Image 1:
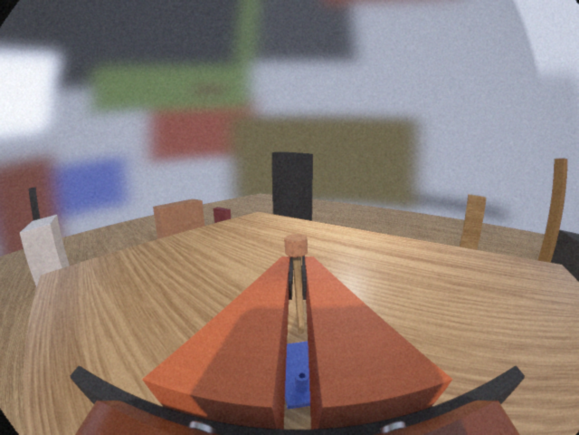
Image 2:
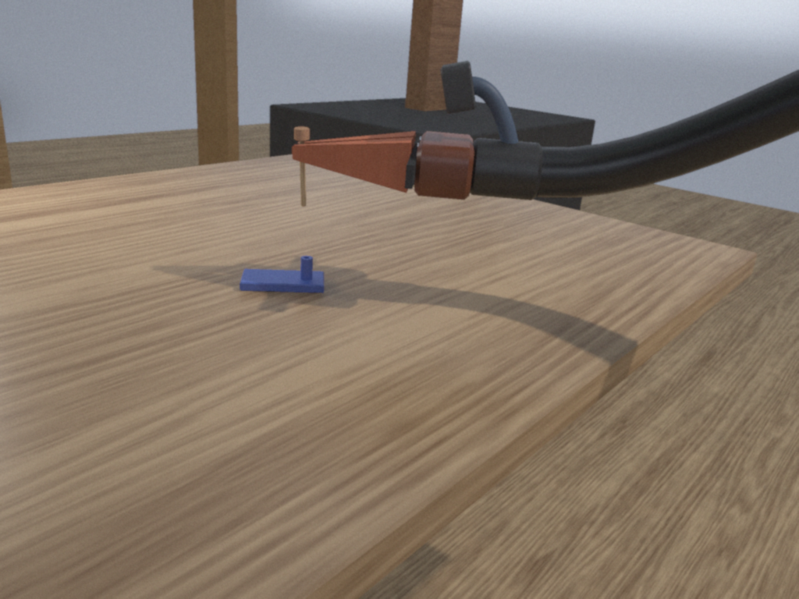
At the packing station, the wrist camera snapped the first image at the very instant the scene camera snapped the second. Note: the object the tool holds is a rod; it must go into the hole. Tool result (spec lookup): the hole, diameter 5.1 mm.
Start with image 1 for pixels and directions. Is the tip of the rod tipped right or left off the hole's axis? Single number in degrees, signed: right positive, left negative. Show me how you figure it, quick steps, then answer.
Tip at (301, 332)
50 mm back along its center line: (297, 264)
If it were straight, that would be at (301, 266)
The difference has a component of 4.8 px left
At about 1.81 px/mm, that's 4.8 / 1.81 = 2.7 mm
Its top leans asin(2.7 / 50) = 3° that way, so its tip points right
Final answer: 3

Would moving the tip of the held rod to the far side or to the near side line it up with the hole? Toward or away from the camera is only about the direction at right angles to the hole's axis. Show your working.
Image 1: tip at (301, 332), hole at (302, 375)
Image 2: tip at (303, 205), hole at (306, 257)
Let g be the gap along the axis, d the offset away from image 1's camera, and s the offset to the right in image 1
s ≈ -1.2 mm
In image 1 it looks 29.6 mm out along the axis: 0.57 g + 0.82 d = 29.6
In image 2 it looks 44.3 mm out along the axis: 0.95 g + 0.07 d + 0.32 s = 44.3
Solving: g = 46.8 mm, d = 3.6 mm
Final answer: near side

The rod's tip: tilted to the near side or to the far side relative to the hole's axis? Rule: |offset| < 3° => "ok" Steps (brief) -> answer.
Tip at (301, 332)
50 mm back along its center line: (297, 264)
If it were straight, that would be at (301, 266)
The difference has a component of 1.3 px to the far side
At about 0.81 px/mm, that's 1.3 / 0.81 = 1.6 mm
Its top leans asin(1.6 / 50) = 2° that way, so its tip points to the near side
Final answer: ok

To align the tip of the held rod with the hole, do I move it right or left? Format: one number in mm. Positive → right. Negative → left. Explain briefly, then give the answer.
Tip at (301, 332), hole at (302, 375)
Gap along the axis ≈ 46.9 mm
Pushed straight in, it lands at (300, 372)
Its miss has a component of 1.5 px left
Scale that way ≈ 1.29 px/mm
Offset = 1.5 / 1.29 = 1.2 mm
Final answer: 1.2
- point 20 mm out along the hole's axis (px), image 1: (302, 360)
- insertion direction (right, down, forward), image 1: [0.00, 0.97, 0.25]
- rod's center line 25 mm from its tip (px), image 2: (302, 177)
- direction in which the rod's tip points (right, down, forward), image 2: [-0.03, 0.91, 0.42]
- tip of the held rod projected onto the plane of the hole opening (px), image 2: (302, 257)
